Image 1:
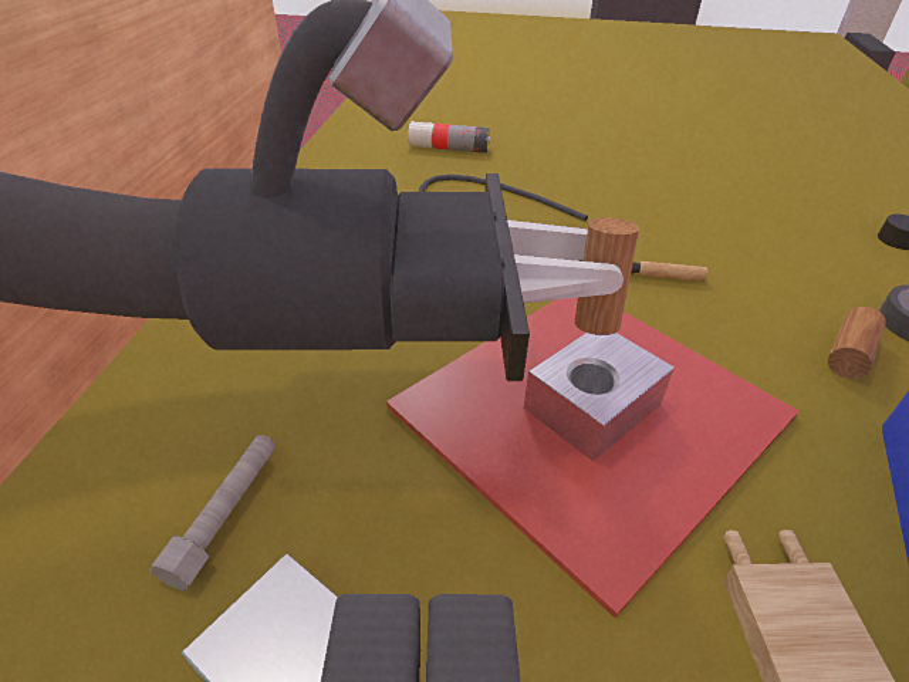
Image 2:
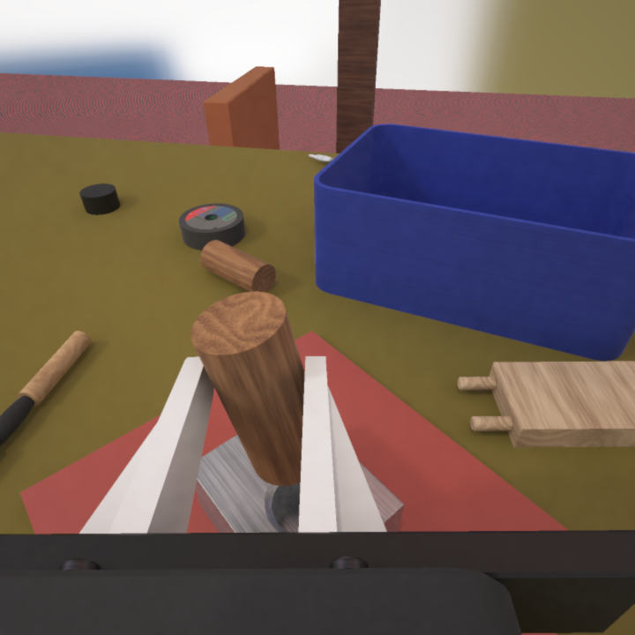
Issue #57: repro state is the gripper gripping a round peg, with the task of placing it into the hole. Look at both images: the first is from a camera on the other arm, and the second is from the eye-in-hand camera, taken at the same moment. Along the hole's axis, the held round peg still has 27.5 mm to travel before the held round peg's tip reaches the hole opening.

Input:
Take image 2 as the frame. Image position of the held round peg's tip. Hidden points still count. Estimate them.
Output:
(289,451)
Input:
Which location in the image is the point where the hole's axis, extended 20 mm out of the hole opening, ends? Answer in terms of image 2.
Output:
(303,460)
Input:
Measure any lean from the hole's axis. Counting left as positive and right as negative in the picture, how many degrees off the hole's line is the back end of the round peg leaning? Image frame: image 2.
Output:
10°
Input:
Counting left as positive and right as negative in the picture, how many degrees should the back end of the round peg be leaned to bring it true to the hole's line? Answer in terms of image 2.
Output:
-10°
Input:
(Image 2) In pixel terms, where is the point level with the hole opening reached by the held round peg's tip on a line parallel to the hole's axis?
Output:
(293,506)
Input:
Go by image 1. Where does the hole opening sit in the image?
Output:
(593,375)
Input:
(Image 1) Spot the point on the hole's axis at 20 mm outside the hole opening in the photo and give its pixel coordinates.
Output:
(601,342)
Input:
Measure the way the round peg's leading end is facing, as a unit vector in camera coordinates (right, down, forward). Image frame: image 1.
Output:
[-0.02, 0.86, 0.51]
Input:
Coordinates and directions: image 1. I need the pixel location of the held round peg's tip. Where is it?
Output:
(597,324)
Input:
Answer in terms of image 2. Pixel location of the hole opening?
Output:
(305,499)
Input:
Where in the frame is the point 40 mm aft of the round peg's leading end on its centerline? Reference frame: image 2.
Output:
(243,335)
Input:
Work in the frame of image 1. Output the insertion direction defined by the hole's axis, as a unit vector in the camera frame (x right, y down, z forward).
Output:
[-0.02, 0.75, 0.66]
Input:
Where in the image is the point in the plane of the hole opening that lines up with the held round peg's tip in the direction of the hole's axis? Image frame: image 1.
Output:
(586,370)
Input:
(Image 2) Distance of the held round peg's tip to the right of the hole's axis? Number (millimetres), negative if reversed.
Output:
-3.5
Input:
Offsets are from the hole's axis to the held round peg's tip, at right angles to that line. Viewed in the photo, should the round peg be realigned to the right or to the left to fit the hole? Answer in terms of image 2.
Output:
Right
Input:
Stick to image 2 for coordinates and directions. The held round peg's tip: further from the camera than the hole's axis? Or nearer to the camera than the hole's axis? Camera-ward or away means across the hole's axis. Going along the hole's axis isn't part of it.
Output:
nearer
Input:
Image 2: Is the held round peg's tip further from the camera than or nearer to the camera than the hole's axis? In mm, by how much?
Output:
nearer, 2.0 mm
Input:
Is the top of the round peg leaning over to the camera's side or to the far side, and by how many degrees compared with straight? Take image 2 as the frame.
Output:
To the far side, 2 degrees.
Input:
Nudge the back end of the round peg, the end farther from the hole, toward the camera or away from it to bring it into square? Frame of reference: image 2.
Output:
Toward the camera
